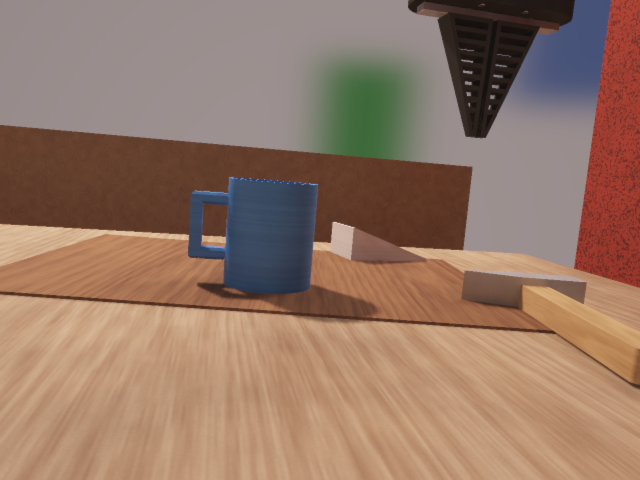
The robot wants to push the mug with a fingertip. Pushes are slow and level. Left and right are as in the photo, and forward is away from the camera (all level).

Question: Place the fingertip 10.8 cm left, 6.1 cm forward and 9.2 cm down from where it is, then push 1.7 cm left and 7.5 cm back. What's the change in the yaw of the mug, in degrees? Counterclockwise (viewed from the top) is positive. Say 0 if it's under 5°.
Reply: -54
